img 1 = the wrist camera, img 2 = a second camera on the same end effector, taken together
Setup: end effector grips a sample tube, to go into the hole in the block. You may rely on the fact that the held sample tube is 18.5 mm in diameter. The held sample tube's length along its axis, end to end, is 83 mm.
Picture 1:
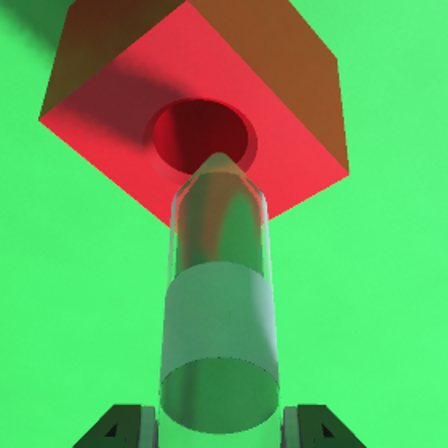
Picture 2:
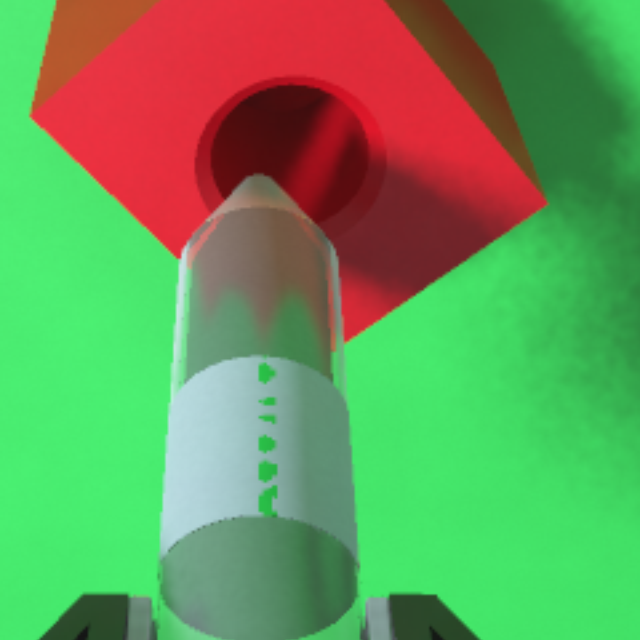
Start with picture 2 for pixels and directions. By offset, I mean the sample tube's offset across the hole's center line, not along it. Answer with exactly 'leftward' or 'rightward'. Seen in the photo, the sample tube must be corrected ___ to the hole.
rightward
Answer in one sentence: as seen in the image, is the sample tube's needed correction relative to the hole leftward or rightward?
Its needed correction is rightward.
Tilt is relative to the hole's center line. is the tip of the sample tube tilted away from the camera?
no
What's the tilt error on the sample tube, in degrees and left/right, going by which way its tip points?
2° right
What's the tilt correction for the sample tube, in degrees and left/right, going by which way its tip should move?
2° left
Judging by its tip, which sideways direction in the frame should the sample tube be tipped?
Left
